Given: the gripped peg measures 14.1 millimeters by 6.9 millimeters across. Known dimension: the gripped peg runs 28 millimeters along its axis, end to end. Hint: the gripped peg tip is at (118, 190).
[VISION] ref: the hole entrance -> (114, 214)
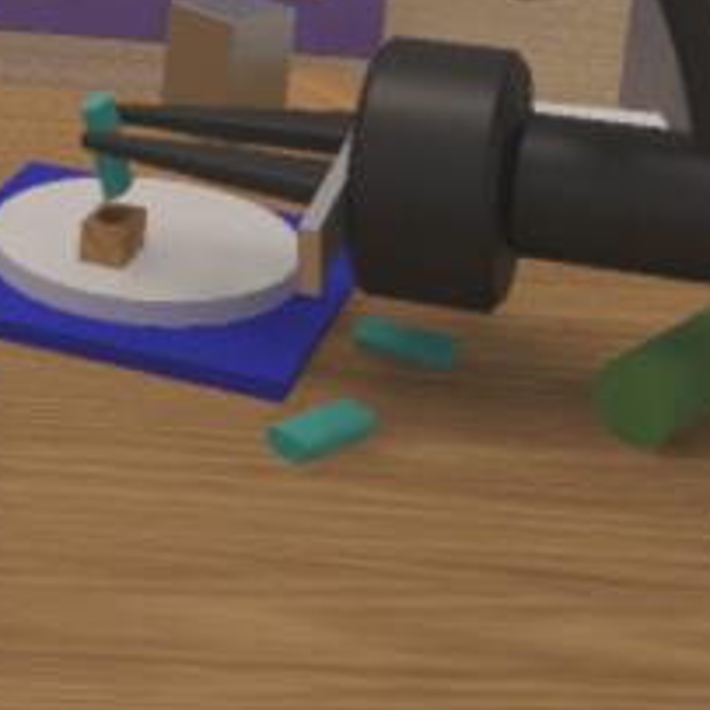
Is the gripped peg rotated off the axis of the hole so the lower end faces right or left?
Right
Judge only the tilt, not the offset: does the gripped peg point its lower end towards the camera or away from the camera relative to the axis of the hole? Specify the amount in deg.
Towards, 1 degree
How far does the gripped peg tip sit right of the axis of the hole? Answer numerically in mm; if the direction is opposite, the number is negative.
+0.5
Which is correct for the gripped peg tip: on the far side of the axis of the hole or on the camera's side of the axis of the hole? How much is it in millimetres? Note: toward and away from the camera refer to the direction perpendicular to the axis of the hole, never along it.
Hard to tell from this view: somewhere between 6.0 mm to the camera's side and 6.0 mm to the far side. A closer look or another angle would help.
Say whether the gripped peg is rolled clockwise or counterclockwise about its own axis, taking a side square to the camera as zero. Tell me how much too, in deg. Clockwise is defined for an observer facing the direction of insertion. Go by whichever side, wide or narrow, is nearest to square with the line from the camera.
Can't tell exactly from this view: somewhere between 31 degrees clockwise and 3 degrees counterclockwise. I'd look again from closer, or from another side.
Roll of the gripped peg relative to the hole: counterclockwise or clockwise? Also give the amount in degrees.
Unclear from this view: somewhere between 20 degrees clockwise and 14 degrees counterclockwise. I'd look again from closer, or from another side.
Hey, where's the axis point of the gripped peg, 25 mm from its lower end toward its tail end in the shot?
(98, 110)
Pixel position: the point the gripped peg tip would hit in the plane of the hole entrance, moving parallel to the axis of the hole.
(116, 214)
